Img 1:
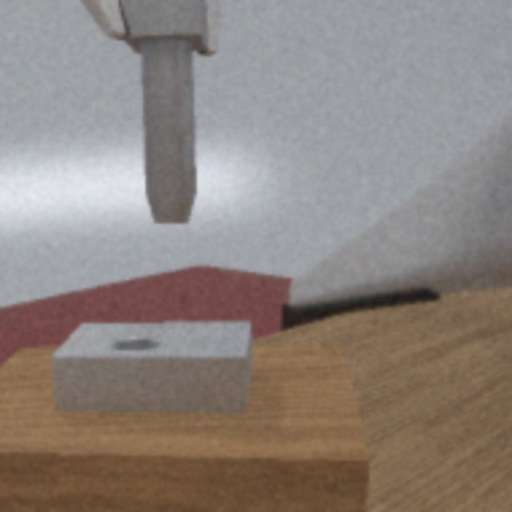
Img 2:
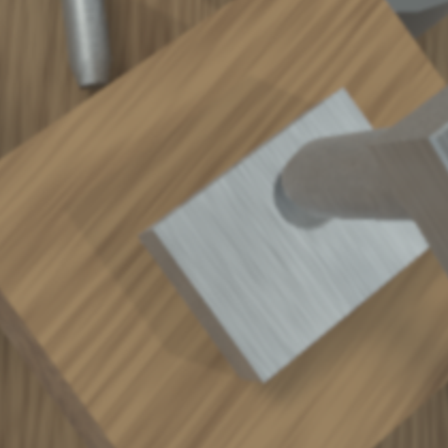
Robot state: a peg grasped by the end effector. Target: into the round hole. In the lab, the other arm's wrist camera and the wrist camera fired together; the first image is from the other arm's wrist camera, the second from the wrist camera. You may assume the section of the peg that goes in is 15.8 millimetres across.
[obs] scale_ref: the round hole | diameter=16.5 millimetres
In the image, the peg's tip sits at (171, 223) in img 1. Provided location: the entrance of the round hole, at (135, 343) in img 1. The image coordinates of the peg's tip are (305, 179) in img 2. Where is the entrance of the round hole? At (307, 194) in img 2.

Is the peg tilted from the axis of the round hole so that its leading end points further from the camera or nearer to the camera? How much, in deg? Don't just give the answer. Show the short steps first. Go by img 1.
If it were straight, the peg would be seen about 83° from end-on
It's seen about 90° from end-on
Its tail end leans 90 - 83 = 7° further from the camera, so its leading end points nearer to the camera
Answer: nearer, 7°
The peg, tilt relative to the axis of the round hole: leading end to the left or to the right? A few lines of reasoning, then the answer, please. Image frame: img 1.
Leading end at (171, 223)
50 mm back along its center line: (167, 64)
If it were straight, that would be at (159, 62)
The difference has a component of 8.2 px to the right
At about 3.29 px/mm, that's 8.2 / 3.29 = 2.5 mm
Its tail end leans asin(2.5 / 50) = 3° that way, so its leading end points to the left
Answer: left
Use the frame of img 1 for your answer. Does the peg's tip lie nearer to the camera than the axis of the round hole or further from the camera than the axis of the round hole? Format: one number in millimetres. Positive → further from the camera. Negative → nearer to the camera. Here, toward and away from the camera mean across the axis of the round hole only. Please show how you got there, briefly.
Img 1: leading end at (171, 223), round hole at (135, 343)
Img 2: leading end at (305, 179), round hole at (307, 194)
Let g be the gap along the axis, d the offset away from img 1's camera, and s the offset to the right in img 1
s ≈ 13.8 mm
In img 1 it looks 36.7 mm out along the axis: 0.97 g + 0.25 d - 0.01 s = 36.7
In img 2 it looks -2.9 mm across the axis (down is positive): 0.9 d + 0.43 s = -2.9
Solving: g = 40.5 mm, d = -9.8 mm
Answer: -9.8
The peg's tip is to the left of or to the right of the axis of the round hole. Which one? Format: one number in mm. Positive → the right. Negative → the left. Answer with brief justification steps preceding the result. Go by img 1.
Leading end at (171, 223), round hole at (135, 343)
Gap along the axis ≈ 40.6 mm
Pushed straight in, it lands at (178, 349)
Its miss has a component of 42.2 px to the right
Scale that way ≈ 3.07 px/mm
Offset = 42.2 / 3.07 = 13.7 mm
Answer: 13.7
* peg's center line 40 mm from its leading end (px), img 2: (410, 172)
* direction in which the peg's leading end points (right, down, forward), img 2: [-0.25, 0.01, 0.97]
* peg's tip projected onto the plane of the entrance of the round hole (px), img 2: (243, 204)
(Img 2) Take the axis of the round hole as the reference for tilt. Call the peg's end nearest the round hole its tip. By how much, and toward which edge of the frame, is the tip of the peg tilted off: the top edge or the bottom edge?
8° toward the top edge
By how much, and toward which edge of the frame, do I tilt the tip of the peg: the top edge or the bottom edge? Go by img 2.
8° toward the bottom edge
